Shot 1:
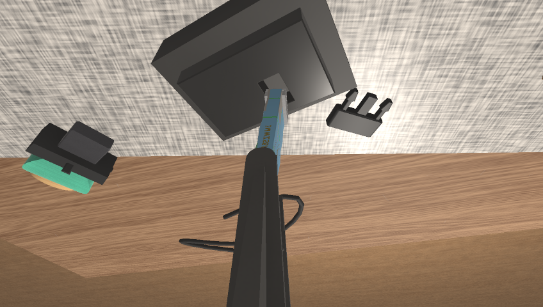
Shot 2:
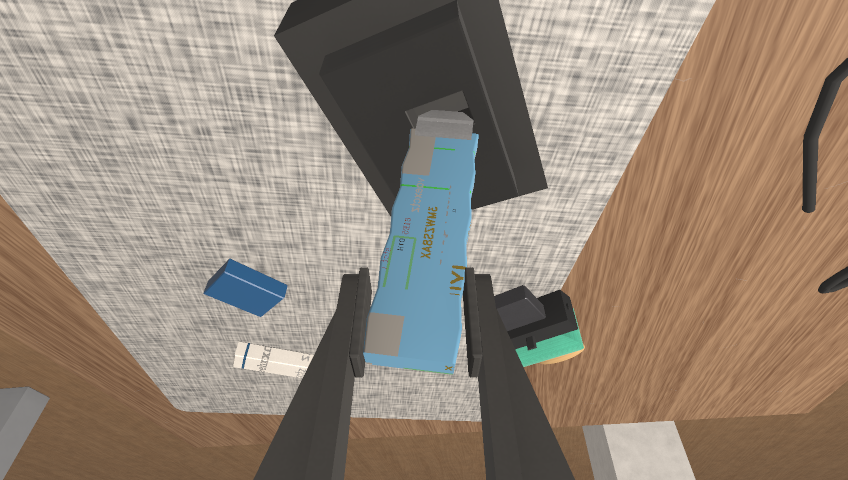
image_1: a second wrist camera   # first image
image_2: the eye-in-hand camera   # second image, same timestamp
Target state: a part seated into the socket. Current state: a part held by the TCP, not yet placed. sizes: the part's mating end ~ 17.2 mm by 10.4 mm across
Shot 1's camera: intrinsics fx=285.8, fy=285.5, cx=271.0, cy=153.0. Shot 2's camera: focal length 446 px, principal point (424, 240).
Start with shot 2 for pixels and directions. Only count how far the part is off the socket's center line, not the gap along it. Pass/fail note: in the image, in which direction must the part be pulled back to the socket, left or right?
Left
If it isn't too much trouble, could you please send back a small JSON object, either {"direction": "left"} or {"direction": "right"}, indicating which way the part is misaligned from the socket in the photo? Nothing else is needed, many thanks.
{"direction": "right"}
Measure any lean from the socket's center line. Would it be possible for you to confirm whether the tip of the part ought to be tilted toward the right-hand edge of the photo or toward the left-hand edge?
It ought to be tilted toward the left-hand edge.
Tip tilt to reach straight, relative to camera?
5° away from the camera.
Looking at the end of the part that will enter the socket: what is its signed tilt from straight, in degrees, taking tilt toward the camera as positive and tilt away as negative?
5°
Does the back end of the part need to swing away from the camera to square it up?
No
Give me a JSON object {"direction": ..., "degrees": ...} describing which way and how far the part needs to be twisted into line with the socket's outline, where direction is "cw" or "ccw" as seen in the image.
{"direction": "ccw", "degrees": 22}
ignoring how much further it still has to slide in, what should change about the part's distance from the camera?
make it farther
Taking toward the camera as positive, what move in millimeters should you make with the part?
-1 mm
